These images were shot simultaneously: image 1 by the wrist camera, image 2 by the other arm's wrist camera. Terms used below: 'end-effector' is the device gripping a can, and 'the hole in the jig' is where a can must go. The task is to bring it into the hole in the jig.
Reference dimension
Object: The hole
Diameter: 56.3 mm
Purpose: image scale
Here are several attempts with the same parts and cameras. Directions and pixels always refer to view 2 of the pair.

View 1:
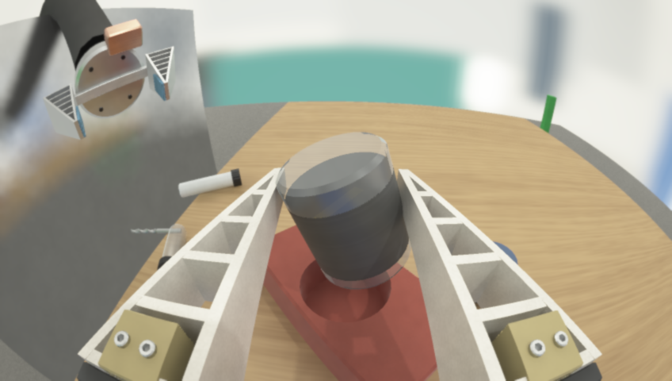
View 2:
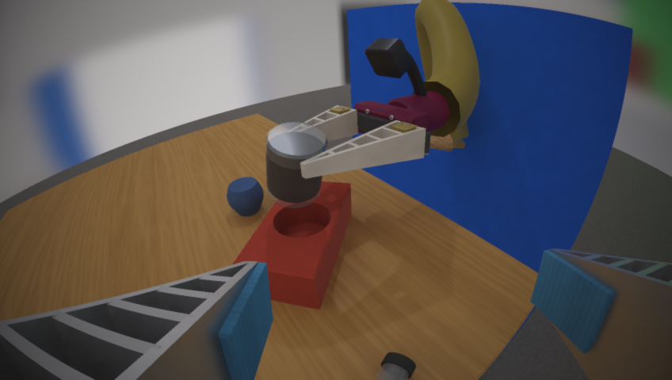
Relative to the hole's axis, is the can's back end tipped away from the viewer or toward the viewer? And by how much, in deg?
toward, 16.5°

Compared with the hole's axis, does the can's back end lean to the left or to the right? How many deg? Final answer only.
right, 8.5°

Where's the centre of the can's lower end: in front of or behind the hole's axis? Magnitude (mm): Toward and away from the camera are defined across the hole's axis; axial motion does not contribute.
behind, 10.0 mm

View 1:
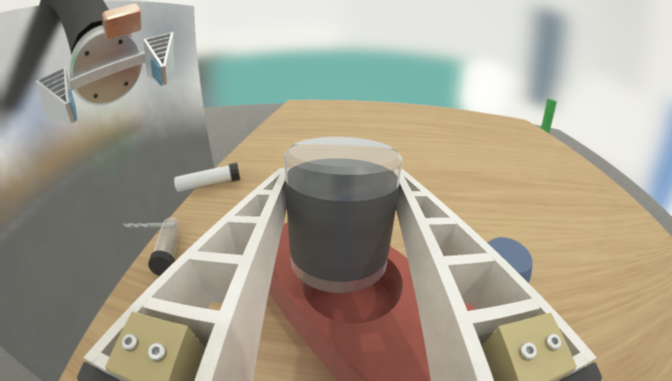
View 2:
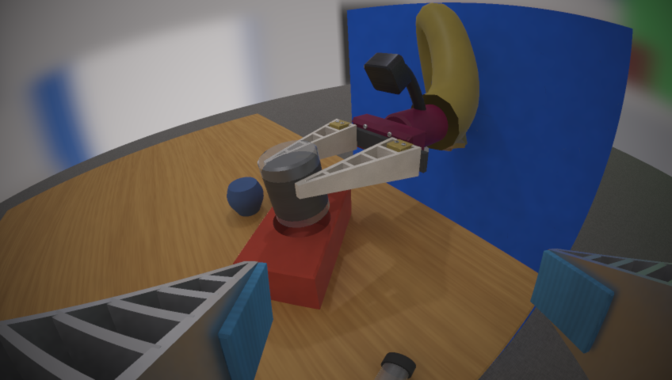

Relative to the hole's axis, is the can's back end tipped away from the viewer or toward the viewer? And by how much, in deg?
toward, 2.0°

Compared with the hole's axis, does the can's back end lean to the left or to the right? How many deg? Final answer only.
left, 6.5°

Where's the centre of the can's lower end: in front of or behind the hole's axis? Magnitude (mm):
in front, 7.7 mm

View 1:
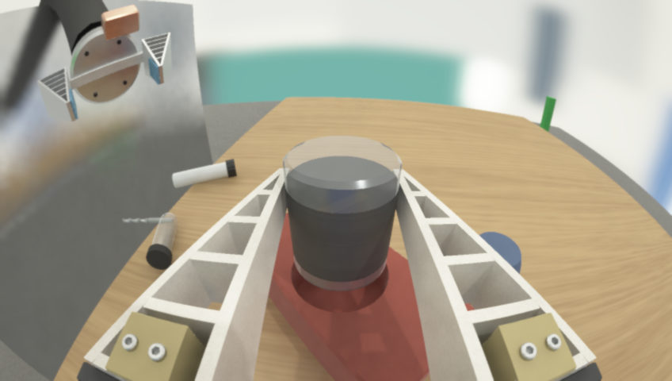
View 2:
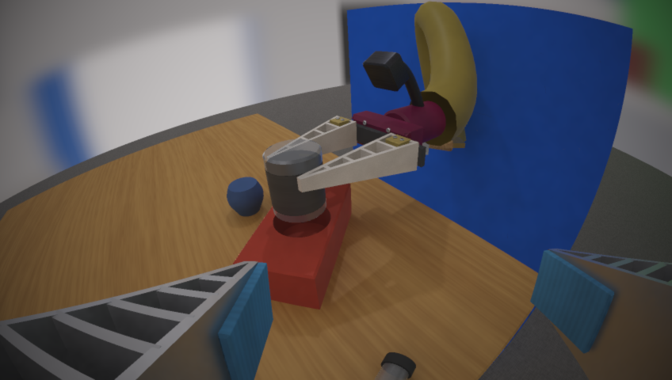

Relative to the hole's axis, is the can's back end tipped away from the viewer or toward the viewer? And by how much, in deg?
0.0°

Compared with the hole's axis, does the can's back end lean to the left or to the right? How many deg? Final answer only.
0.0°

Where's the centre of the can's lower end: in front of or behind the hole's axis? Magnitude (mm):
0.0 mm

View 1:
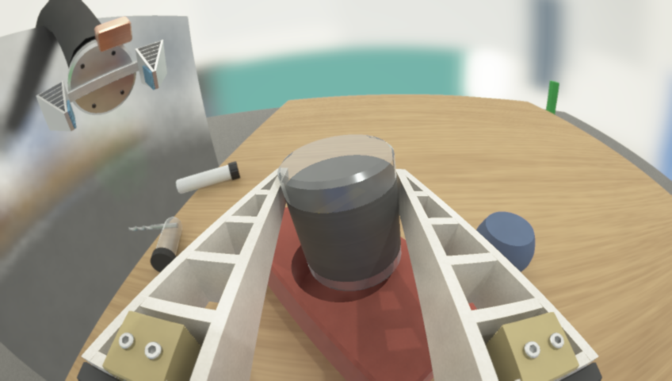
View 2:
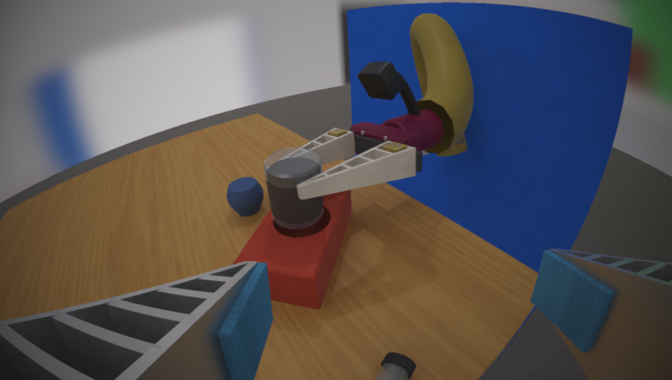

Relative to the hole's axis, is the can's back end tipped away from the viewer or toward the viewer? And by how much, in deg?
toward, 5.8°

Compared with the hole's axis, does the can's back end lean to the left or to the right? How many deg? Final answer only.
right, 2.2°

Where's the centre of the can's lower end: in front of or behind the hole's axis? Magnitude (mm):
behind, 6.3 mm

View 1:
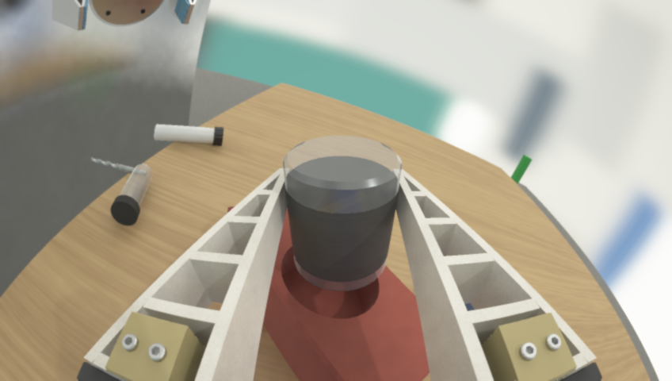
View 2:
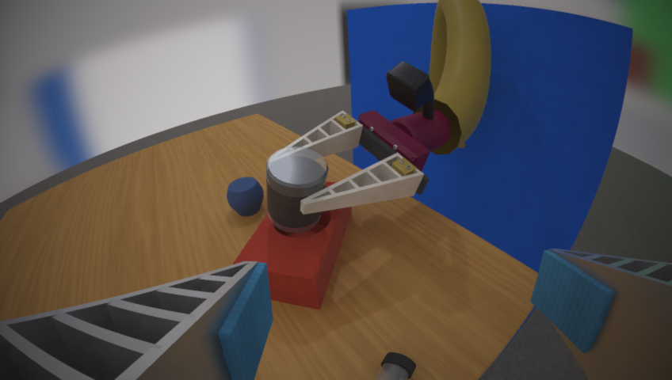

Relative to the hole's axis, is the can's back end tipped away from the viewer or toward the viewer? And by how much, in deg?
toward, 15.8°

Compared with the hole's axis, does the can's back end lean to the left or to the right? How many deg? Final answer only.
right, 8.5°

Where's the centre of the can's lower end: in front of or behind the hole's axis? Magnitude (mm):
in front, 1.1 mm
